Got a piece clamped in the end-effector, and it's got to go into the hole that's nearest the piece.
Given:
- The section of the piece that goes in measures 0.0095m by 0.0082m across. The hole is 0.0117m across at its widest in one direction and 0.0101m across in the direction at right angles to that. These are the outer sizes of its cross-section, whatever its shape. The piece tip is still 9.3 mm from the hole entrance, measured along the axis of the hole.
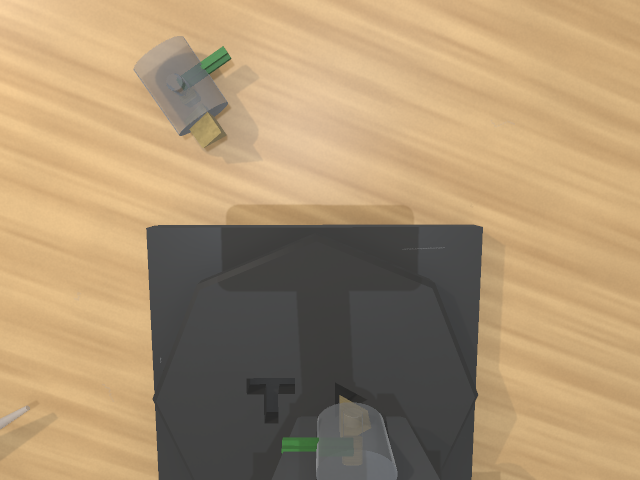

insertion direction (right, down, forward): [-0.03, -0.13, 0.99]
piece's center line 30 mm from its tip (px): (356, 473)
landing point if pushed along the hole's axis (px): (346, 395)
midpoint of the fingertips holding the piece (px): (350, 421)
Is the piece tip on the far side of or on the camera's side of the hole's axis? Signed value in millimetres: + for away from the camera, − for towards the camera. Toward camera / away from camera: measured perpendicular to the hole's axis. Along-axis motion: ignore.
-1.6
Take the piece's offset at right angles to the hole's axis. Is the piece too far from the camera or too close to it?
Too close to the camera, by 1.6 mm.
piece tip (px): (348, 410)
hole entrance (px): (345, 400)
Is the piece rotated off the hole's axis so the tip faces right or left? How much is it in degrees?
right, 1 degree
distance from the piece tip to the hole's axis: 1.6 mm
